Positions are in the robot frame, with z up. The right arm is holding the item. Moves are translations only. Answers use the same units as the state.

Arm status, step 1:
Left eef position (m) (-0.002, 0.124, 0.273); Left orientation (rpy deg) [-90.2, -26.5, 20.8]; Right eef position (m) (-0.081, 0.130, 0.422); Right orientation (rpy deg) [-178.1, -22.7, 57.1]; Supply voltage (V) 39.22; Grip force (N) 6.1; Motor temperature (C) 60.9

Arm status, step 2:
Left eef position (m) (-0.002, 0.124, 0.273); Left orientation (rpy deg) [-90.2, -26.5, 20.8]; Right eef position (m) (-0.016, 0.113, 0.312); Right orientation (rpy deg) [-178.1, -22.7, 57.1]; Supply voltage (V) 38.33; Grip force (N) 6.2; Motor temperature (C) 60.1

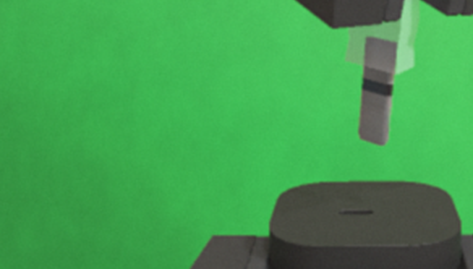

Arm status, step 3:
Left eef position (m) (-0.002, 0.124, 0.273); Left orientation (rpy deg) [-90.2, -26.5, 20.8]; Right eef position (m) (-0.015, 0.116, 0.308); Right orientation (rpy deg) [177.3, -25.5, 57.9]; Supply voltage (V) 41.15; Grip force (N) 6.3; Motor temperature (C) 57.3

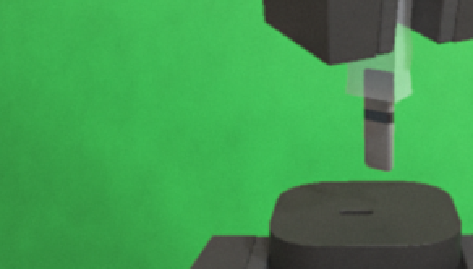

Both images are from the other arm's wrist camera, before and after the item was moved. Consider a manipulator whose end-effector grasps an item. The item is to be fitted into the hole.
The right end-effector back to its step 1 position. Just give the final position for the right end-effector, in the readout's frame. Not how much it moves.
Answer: (-0.081, 0.130, 0.422)
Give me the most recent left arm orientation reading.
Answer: [-90.2, -26.5, 20.8]
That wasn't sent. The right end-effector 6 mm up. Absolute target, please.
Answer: (-0.015, 0.116, 0.314)
